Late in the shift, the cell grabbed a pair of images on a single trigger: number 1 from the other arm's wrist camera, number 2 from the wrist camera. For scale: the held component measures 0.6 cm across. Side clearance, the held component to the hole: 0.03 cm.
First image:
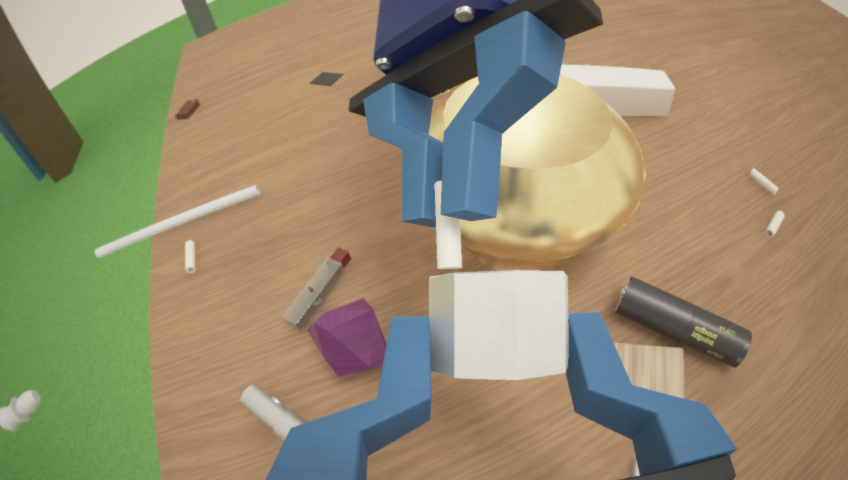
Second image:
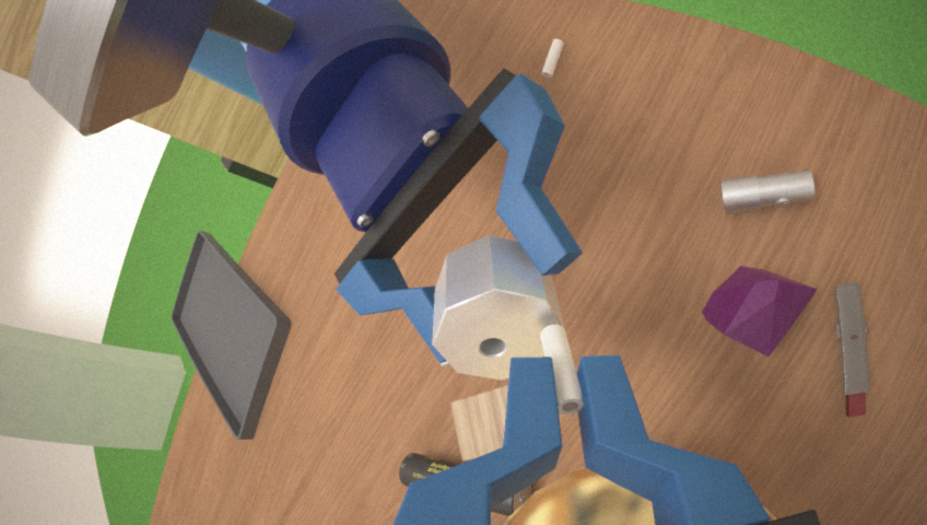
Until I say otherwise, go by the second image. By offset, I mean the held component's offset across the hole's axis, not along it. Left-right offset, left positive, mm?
-15 mm

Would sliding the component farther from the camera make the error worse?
No

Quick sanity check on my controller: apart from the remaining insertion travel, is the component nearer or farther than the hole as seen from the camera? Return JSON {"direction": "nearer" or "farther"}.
{"direction": "nearer"}

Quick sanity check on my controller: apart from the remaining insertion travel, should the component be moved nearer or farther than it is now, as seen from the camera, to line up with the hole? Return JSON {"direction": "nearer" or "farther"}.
{"direction": "farther"}
